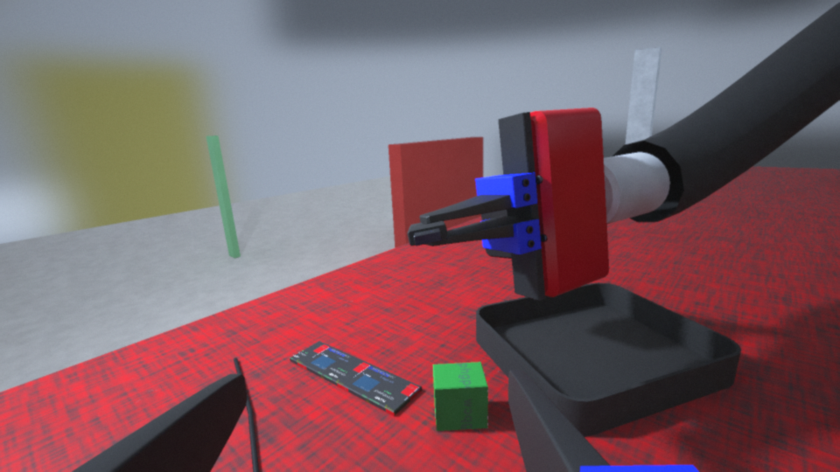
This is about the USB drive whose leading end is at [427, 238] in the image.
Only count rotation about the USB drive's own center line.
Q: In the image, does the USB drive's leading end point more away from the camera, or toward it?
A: toward
